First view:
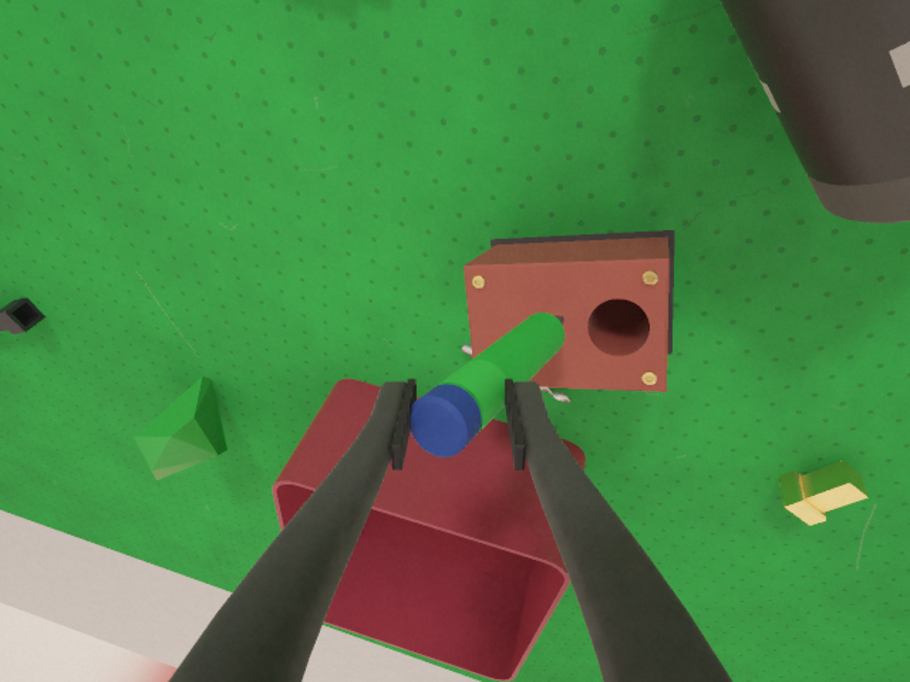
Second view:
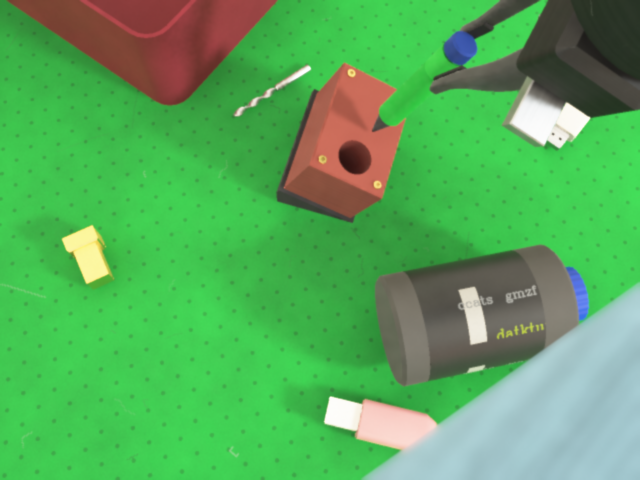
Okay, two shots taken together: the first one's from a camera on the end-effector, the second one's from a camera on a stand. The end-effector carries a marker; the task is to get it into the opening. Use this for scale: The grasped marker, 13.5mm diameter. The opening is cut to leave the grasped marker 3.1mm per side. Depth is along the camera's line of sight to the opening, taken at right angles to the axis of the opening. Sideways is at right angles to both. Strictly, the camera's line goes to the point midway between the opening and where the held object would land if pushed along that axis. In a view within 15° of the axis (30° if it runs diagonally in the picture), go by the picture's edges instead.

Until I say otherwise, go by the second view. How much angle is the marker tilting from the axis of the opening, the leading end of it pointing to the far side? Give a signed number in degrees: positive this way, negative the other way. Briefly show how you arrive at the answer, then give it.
If it were straight, the marker would be seen about 34° from end-on
It's seen about 41° from end-on
Its back end leans 41 - 34 = 7° to the far side, so its leading end points to the near side
Answer: -7
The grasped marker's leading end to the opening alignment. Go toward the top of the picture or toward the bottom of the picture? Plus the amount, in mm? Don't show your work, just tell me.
Down, 5.0 mm
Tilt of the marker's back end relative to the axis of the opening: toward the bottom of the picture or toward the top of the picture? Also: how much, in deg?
Up, 2°
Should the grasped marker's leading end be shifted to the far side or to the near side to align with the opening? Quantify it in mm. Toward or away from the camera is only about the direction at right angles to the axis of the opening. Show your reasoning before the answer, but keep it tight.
The second view: leading end at (372, 131), opening at (355, 157)
The first view: leading end at (561, 317), opening at (618, 327)
Let g be the gap along the axis, d the offset away from the second view's camera, and s the offset downward in the second view
s ≈ -5.0 mm
In the second view it looks 16.5 mm out along the axis: 0.52 g + 0.86 d + 0.01 s = 16.5
In the first view it looks -18.3 mm across the axis (right is positive): -0.96 d + 0.29 s = -18.3
Solving: g = 2.8 mm, d = 17.6 mm
Answer: Near side, 17.6 mm
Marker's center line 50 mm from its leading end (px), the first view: (503, 368)
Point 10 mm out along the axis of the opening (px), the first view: (615, 337)
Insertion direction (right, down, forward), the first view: [0.31, -0.33, 0.89]
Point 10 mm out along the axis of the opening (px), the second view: (362, 151)
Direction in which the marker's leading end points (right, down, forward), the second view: [-0.42, 0.33, 0.85]
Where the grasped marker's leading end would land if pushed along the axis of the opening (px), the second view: (370, 132)
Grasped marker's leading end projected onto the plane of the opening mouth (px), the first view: (562, 315)
